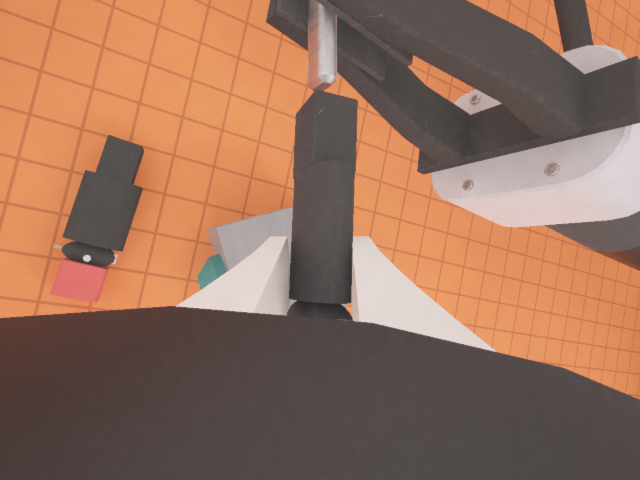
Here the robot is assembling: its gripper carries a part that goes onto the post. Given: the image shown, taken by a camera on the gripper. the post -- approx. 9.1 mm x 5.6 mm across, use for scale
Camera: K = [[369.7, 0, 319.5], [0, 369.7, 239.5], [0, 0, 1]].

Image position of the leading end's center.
(325, 107)
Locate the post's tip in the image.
(321, 87)
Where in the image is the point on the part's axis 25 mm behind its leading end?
(322, 198)
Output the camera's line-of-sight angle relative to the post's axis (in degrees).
64°
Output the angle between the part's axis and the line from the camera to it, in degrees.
64°
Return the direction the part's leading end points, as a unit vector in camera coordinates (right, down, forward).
[0.04, -0.99, 0.11]
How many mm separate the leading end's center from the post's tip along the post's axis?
4.2 mm
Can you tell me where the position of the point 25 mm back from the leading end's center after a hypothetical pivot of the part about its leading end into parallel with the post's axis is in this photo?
(324, 199)
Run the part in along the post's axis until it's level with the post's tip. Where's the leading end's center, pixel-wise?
(325, 91)
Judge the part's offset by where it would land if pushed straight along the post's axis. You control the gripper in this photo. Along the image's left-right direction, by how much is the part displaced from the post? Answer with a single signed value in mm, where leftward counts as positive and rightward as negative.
-1.0 mm
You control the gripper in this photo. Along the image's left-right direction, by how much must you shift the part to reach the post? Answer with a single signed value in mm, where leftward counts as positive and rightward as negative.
+1.0 mm
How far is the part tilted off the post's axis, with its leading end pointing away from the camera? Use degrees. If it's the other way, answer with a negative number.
2
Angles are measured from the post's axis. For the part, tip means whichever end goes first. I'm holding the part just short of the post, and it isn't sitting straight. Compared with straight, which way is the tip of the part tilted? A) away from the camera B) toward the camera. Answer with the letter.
A
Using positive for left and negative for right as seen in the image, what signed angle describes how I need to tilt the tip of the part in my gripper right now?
2°
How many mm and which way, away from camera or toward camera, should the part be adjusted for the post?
2.3 mm toward the camera.
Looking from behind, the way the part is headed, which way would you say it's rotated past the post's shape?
Counterclockwise.
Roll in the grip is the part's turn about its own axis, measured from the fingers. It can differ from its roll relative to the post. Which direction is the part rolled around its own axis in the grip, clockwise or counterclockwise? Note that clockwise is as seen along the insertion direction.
clockwise
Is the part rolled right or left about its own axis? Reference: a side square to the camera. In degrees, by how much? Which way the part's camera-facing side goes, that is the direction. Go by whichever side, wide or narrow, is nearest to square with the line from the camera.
right, 23°
